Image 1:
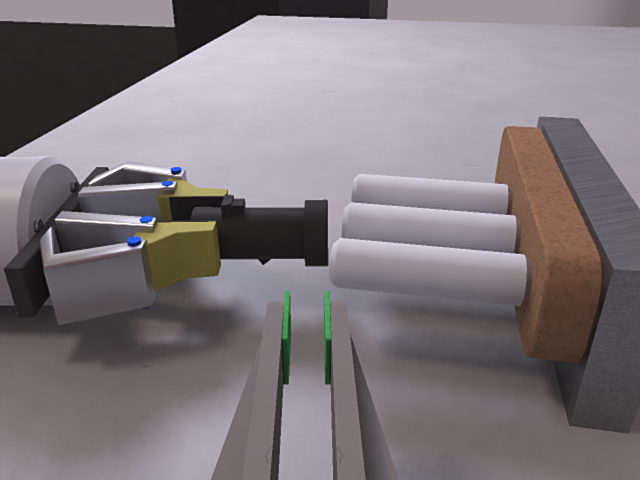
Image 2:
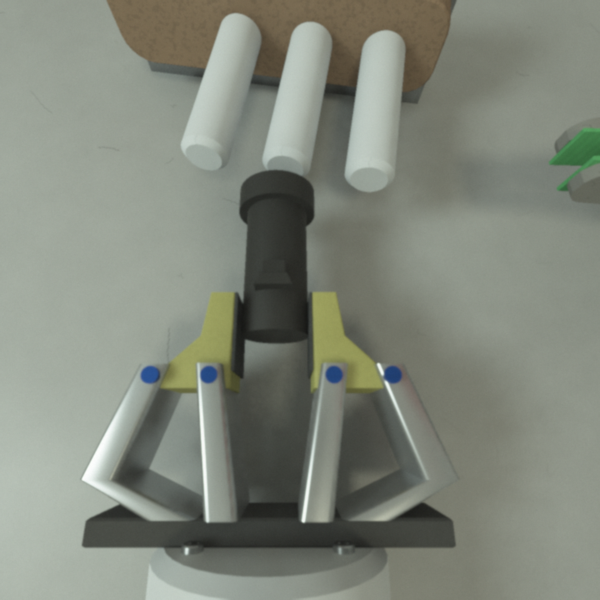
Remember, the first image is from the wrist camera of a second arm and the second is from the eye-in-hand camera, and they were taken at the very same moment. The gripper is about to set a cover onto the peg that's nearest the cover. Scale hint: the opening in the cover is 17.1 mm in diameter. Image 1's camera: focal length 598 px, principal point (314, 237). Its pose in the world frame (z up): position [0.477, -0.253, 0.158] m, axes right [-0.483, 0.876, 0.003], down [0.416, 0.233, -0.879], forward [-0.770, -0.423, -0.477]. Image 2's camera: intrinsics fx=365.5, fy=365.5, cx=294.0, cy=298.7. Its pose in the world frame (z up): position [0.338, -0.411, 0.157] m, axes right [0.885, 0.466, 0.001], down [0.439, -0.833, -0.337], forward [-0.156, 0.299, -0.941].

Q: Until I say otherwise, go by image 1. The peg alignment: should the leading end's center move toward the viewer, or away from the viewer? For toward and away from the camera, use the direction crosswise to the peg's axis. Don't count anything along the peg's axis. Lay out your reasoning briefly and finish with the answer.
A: Image 1: leading end at (328, 233), peg at (344, 223)
Image 2: leading end at (277, 193), peg at (285, 168)
Let g be the gap along the axis, d the offset away from image 1's camera, and s the offset downward in image 1
s ≈ 3.9 mm
In image 1 it looks 5.7 mm out along the axis: 0.99 g - 0.11 d = 5.7
In image 2 it looks -0.9 mm across the axis (right is positive): -0.8 d + 0.6 s = -0.9
Solving: g = 6.2 mm, d = 4.0 mm
Final answer: Toward

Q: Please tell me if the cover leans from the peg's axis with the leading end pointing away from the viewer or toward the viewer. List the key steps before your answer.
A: Leading end at (328, 233)
30 mm back along its center line: (249, 233)
If it were straight, that would be at (252, 226)
The difference has a component of 2.7 px toward the viewer
At about 0.68 px/mm, that's 2.7 / 0.68 = 4.0 mm
Its back end leans asin(4.0 / 30) = 8° that way, so its leading end points away from the viewer
Final answer: Away

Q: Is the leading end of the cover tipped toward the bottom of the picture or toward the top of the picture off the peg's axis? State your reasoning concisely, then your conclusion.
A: Leading end at (328, 233)
30 mm back along its center line: (249, 233)
If it were straight, that would be at (252, 226)
The difference has a component of 7.1 px toward the bottom of the picture
At about 2.58 px/mm, that's 7.1 / 2.58 = 2.8 mm
Its back end leans asin(2.8 / 30) = 5° that way, so its leading end points toward the top of the picture
Final answer: Up

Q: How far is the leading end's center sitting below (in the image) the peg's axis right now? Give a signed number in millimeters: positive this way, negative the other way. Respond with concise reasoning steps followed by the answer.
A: Leading end at (328, 233), peg at (344, 223)
Gap along the axis ≈ 6.2 mm
Pushed straight on, it lands at (344, 234)
Its miss has a component of 10.4 px toward the bottom of the picture
Scale that way ≈ 2.65 px/mm
Offset = 10.4 / 2.65 = 3.9 mm
Final answer: 3.9
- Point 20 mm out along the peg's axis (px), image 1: (291, 219)
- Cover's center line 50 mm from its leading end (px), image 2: (275, 334)
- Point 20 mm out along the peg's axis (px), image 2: (274, 219)
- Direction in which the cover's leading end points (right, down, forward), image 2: [0.00, -0.95, 0.32]
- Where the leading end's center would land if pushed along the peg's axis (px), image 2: (280, 178)

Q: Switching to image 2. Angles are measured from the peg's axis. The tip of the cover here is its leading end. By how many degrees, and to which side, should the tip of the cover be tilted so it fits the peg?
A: 9° to the right

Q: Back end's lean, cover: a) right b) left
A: a
